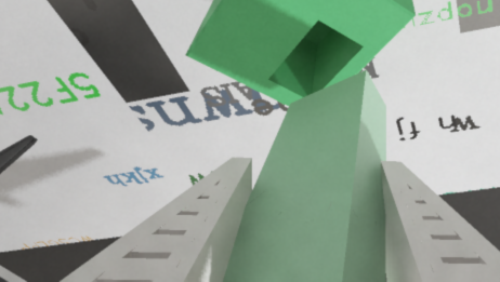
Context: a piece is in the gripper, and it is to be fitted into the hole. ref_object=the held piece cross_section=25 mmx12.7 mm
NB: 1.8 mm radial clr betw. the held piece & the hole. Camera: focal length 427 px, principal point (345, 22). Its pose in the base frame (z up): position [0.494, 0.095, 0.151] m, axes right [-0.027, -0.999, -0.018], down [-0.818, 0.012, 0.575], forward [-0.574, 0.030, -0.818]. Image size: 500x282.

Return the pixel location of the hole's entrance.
(314, 63)

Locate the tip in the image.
(337, 104)

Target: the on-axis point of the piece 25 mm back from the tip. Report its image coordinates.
(326, 157)

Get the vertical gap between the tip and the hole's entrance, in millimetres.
12

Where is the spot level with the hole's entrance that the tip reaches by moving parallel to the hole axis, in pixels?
(339, 77)

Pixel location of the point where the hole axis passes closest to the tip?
(311, 90)

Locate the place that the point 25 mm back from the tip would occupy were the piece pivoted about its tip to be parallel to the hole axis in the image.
(334, 180)

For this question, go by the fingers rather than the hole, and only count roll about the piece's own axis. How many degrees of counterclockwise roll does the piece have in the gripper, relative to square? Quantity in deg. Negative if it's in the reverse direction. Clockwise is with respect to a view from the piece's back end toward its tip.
31

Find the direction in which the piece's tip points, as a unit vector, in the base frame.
[-0.29, -0.07, -0.95]

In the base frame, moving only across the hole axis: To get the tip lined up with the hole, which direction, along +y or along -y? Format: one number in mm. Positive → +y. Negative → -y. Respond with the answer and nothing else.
7

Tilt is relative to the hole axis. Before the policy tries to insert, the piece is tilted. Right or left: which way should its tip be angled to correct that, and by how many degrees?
Left, 6 degrees

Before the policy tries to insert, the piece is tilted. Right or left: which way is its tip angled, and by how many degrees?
Right, 6 degrees

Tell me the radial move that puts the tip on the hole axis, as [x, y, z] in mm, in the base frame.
[5.6, 7.3, 0.0]

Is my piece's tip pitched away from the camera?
Yes.

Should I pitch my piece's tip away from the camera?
No.

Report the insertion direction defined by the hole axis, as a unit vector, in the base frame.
[0.00, 0.00, -1.00]

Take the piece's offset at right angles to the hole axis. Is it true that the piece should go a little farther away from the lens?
No

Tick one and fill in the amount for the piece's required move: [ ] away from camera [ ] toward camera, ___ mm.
Toward camera, 5 mm

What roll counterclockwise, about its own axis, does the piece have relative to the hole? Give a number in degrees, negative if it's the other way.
-25

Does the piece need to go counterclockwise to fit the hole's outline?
Yes
